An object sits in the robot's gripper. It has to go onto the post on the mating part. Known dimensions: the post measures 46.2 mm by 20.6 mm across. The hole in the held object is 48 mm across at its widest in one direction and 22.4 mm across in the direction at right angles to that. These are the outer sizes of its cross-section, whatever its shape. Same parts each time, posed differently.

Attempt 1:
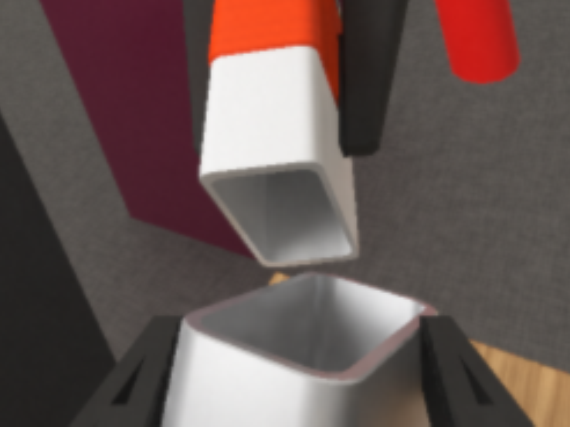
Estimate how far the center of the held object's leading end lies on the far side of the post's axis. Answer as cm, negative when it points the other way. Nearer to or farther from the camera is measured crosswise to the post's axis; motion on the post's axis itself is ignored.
-0.08

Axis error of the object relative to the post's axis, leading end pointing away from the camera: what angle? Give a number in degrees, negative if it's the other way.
-28

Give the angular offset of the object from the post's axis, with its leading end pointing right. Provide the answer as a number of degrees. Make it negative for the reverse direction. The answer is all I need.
+11

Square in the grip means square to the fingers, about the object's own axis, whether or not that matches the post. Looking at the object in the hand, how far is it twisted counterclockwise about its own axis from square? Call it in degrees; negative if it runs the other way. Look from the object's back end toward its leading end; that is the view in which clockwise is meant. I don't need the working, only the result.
+25

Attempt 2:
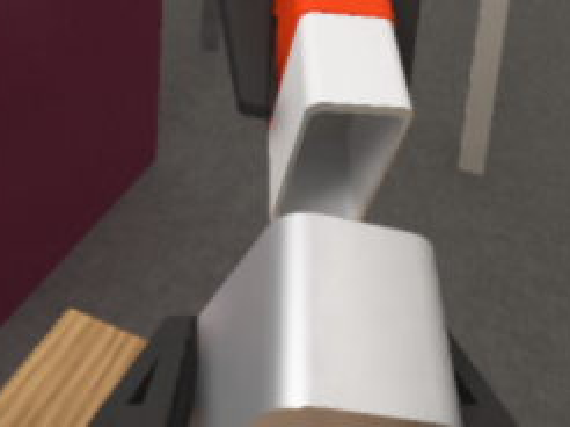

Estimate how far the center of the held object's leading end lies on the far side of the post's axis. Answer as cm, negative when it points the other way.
-0.15

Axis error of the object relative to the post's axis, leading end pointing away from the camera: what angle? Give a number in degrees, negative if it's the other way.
+1

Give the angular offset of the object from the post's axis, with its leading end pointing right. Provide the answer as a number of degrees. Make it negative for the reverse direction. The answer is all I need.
+4

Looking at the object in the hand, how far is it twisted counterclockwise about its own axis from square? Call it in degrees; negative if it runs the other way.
-22

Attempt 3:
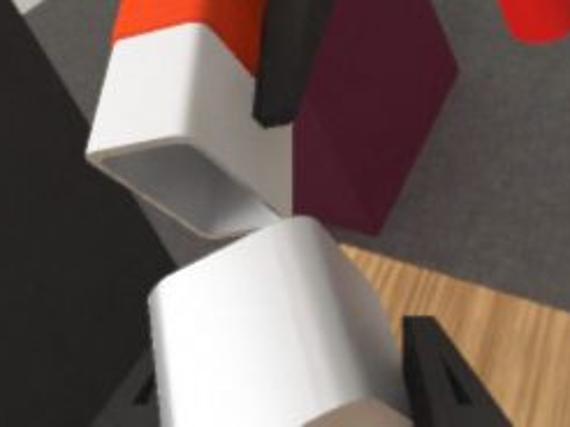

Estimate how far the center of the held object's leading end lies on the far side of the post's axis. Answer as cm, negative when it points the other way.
+0.19

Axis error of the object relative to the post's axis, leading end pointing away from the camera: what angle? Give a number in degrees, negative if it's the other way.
+7

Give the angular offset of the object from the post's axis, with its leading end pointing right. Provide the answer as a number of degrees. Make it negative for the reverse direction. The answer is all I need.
-17

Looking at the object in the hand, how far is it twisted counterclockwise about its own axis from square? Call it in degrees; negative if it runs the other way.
+19

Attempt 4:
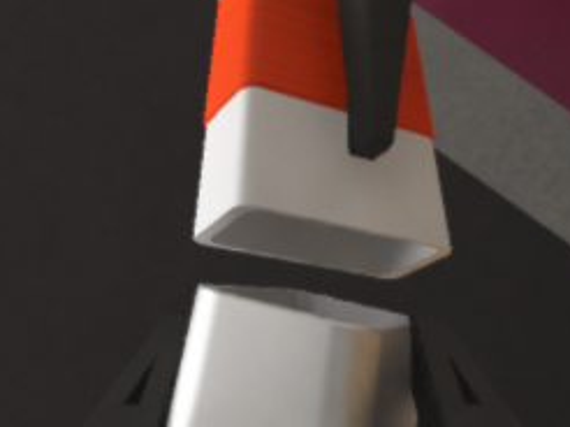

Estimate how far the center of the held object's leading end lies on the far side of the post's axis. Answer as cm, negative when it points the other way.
-0.53

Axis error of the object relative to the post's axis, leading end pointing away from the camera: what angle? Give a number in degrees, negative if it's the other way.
-17

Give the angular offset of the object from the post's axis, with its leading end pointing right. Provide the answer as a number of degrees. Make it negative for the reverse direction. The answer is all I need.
+11

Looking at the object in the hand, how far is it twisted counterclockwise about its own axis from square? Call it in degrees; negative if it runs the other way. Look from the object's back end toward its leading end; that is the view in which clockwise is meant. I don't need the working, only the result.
+17

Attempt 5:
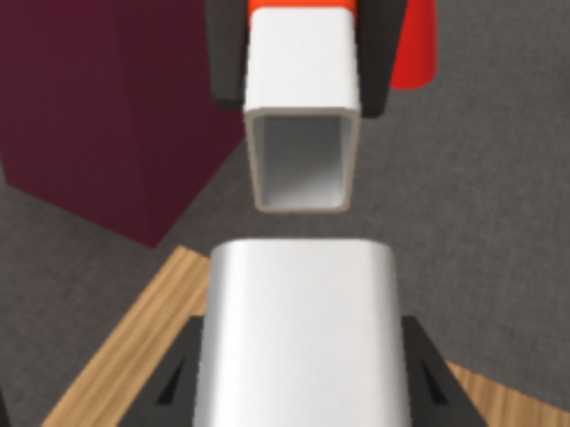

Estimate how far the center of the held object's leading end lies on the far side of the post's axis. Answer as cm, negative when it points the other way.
0.00

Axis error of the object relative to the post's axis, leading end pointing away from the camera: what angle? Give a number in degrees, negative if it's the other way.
0

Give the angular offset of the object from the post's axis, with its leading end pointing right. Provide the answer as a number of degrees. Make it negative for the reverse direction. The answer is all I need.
0

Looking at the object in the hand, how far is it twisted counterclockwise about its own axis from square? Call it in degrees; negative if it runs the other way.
0

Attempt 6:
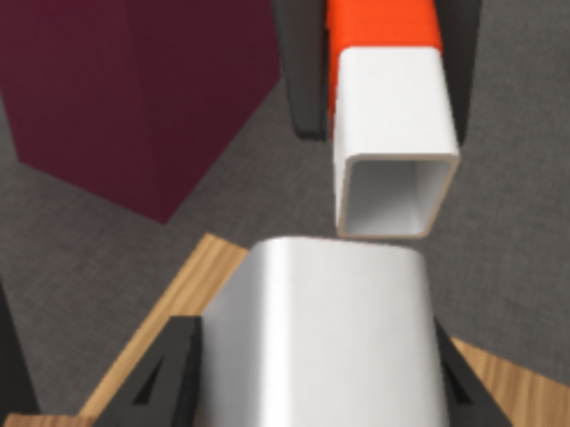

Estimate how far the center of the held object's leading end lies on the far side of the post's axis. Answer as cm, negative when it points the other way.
-1.00

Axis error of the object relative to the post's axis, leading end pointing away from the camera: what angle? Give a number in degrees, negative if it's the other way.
+2

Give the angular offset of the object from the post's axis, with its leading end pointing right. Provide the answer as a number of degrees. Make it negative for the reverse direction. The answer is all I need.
-1

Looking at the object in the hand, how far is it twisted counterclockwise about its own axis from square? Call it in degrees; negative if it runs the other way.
-18

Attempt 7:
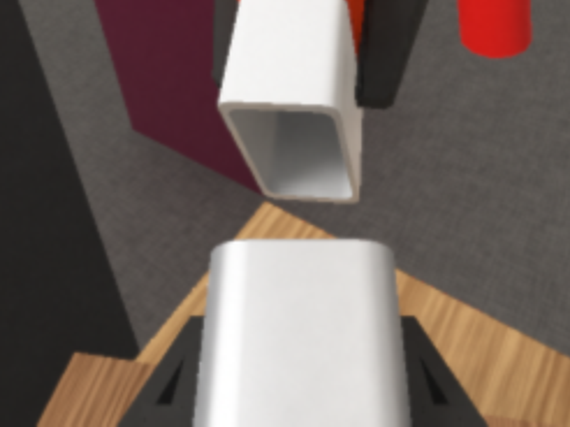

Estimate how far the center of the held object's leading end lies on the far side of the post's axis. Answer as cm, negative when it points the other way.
+0.59

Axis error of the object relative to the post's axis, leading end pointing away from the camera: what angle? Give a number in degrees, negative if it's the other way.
+4

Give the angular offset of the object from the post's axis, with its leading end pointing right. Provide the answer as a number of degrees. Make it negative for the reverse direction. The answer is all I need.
-6

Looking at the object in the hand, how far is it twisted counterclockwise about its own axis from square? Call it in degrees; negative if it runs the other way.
0
